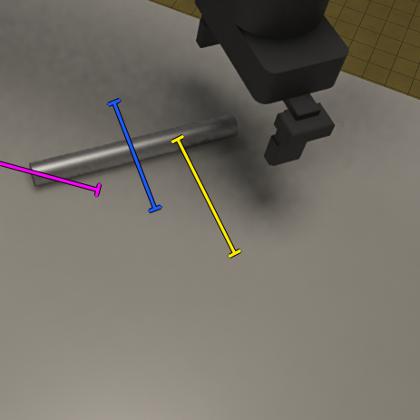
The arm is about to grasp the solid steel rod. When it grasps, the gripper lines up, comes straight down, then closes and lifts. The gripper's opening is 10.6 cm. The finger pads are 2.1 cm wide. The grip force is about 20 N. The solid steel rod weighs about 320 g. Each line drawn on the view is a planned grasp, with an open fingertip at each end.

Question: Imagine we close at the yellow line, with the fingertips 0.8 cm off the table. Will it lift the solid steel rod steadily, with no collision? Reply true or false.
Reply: false
